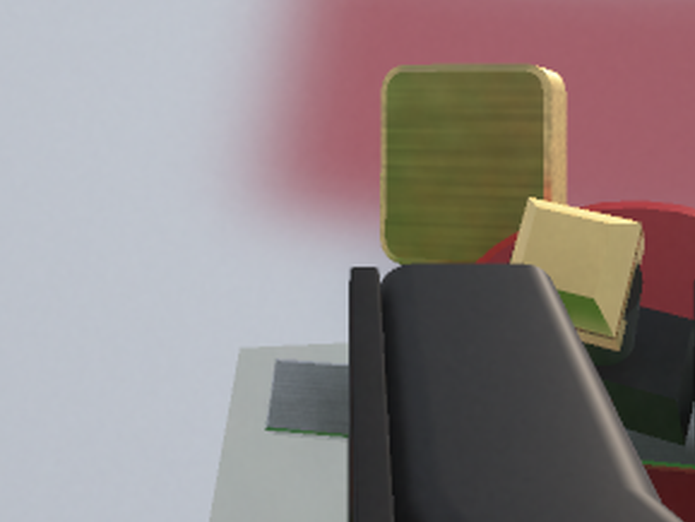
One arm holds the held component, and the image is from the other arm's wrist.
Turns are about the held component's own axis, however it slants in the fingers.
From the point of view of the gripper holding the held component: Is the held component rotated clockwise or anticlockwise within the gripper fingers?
anticlockwise
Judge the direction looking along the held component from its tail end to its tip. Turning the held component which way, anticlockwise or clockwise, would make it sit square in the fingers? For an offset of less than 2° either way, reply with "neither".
clockwise
